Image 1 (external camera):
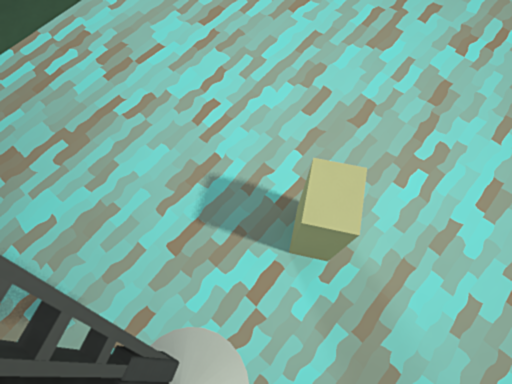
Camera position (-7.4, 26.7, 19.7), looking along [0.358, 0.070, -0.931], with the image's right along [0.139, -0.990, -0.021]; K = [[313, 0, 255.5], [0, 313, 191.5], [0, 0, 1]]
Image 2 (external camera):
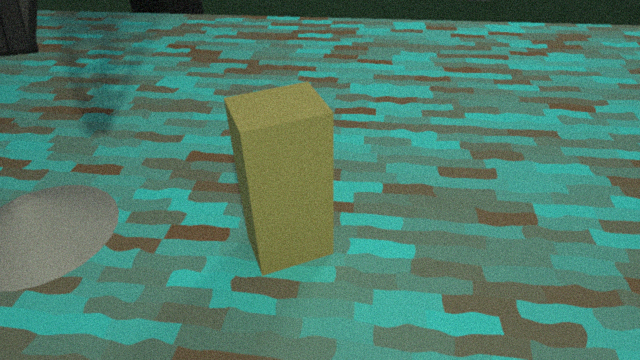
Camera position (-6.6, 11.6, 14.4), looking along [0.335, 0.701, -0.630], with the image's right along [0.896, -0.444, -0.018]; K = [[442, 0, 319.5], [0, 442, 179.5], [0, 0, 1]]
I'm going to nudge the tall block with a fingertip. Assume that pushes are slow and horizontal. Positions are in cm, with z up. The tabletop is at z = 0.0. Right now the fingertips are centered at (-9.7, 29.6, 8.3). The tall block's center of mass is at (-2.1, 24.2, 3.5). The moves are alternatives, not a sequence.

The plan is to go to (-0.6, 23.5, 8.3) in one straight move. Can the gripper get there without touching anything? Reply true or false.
true

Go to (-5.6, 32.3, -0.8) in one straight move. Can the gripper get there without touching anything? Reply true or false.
false

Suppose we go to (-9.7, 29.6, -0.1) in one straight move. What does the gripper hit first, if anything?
The cone

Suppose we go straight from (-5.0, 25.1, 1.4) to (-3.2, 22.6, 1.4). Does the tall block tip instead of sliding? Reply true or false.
false

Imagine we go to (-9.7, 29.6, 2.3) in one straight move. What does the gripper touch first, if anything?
Nothing
